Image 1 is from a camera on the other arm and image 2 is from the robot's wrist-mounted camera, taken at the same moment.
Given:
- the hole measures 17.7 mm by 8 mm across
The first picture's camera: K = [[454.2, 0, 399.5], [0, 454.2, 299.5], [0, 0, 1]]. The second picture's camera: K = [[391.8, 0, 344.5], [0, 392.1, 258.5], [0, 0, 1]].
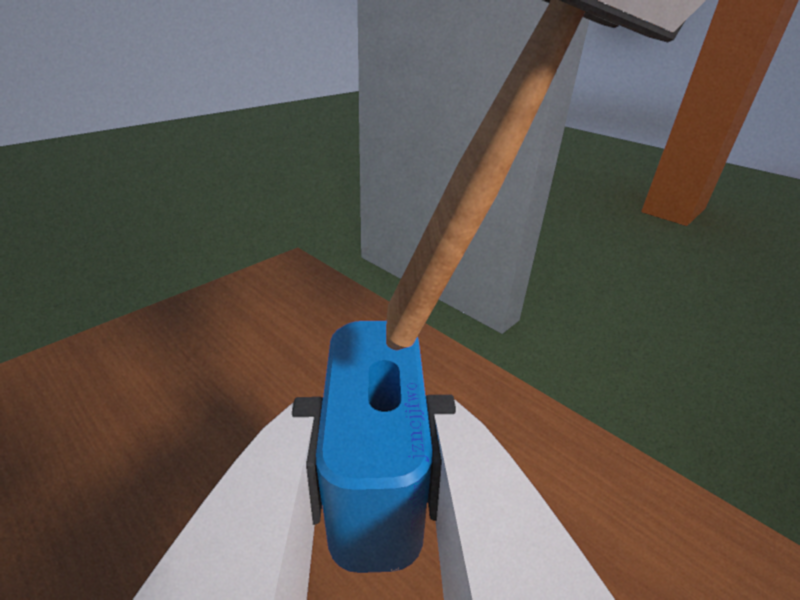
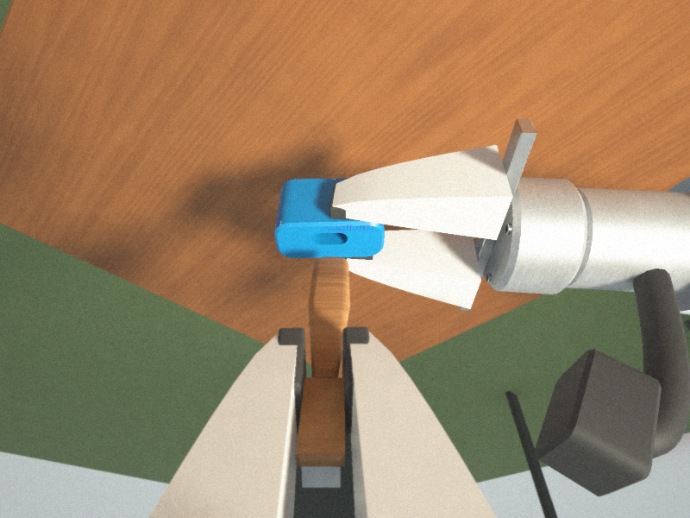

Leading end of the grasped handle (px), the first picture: (393, 336)
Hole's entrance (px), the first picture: (384, 384)
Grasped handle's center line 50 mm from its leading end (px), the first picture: (506, 121)
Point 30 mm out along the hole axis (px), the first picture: (384, 282)
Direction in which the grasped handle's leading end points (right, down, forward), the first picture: [-0.39, 0.77, 0.51]
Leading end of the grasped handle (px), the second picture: (331, 260)
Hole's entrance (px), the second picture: (329, 238)
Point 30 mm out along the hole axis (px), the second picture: (329, 286)
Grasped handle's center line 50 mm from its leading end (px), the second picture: (328, 322)
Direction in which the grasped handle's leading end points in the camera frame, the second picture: [-0.01, -0.43, 0.90]
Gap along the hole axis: 16.2 mm
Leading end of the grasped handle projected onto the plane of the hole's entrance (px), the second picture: (331, 236)
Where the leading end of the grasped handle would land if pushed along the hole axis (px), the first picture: (392, 387)
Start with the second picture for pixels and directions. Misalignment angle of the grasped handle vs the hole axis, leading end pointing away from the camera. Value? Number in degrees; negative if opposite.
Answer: 22
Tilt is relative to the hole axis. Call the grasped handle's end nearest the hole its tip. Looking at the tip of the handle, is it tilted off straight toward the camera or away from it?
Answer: Away
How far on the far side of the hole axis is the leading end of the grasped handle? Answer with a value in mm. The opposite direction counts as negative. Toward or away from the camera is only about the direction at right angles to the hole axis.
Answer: -2.0
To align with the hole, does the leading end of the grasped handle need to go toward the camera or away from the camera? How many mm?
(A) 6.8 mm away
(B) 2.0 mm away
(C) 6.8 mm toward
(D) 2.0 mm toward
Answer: B
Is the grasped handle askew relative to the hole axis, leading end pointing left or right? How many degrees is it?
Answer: Right, 1 degree
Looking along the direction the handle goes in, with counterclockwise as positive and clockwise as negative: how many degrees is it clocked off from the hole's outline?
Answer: -2°
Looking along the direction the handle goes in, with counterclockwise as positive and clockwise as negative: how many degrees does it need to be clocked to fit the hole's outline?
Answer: 2°
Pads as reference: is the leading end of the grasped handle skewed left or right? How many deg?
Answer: Right, 2 degrees
